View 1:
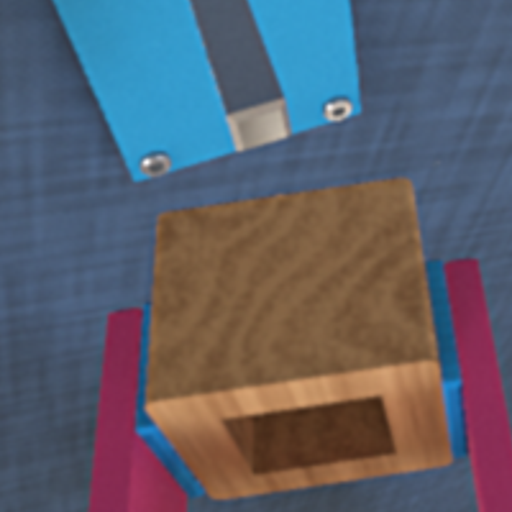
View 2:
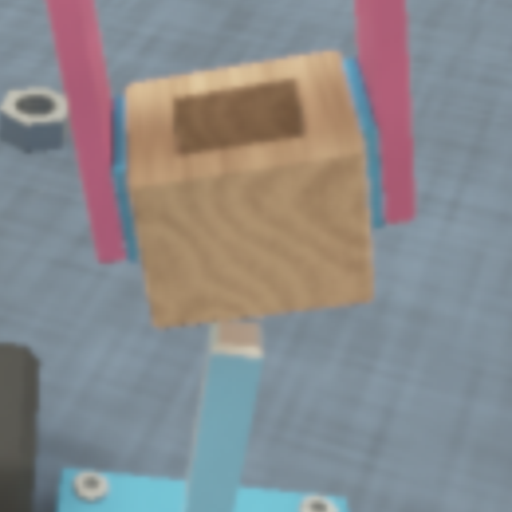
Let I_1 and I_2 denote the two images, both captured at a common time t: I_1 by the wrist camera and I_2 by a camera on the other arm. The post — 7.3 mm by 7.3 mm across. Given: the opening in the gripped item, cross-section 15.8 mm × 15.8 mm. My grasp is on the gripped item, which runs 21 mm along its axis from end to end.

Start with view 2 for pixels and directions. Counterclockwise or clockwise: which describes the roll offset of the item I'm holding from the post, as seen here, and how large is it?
Counterclockwise, 3°.

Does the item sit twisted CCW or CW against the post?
It sits twisted 3° CCW.

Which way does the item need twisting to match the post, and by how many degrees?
Clockwise, 3°

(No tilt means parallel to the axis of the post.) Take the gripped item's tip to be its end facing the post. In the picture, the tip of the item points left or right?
right

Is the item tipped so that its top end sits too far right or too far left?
left

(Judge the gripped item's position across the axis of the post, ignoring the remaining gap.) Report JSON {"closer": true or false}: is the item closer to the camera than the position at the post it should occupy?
{"closer": true}

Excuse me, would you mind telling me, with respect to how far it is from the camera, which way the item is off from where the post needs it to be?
Too near the camera
